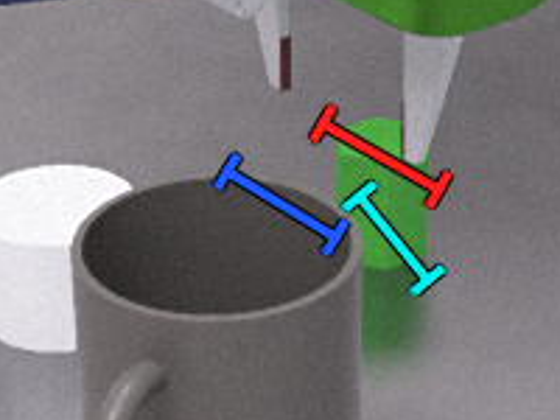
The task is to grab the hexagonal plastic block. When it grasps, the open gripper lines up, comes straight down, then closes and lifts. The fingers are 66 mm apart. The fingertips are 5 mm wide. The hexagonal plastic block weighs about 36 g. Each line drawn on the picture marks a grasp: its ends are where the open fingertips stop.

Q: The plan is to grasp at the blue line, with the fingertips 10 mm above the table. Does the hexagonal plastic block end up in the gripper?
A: No.
